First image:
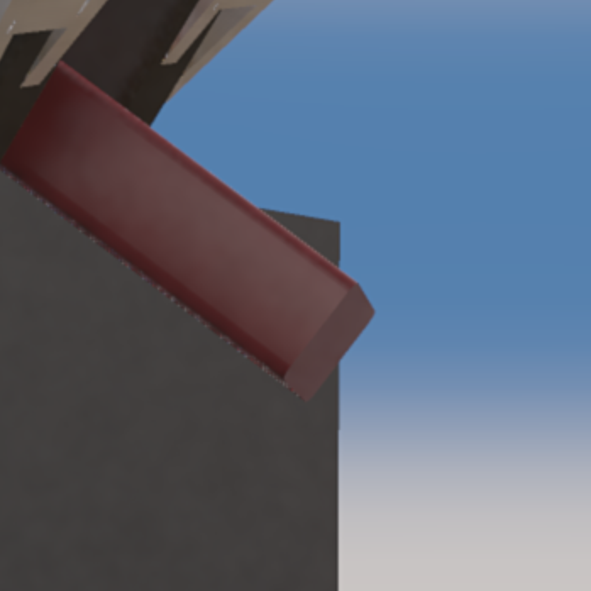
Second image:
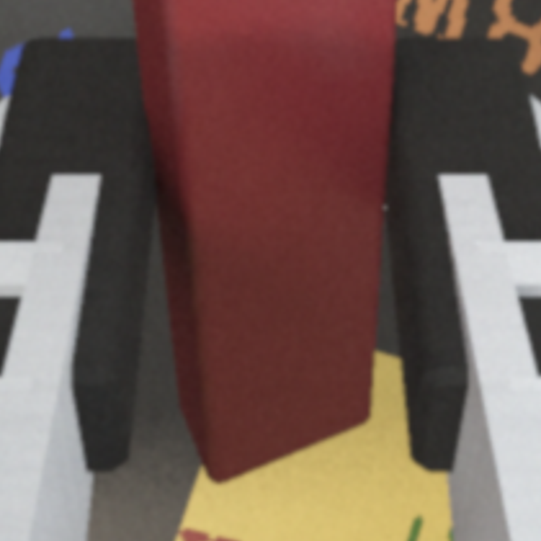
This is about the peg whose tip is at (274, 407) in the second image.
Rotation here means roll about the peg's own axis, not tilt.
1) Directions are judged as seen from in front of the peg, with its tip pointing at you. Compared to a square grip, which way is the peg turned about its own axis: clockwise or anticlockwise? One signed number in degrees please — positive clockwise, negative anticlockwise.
+23

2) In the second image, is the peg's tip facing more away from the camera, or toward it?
Away
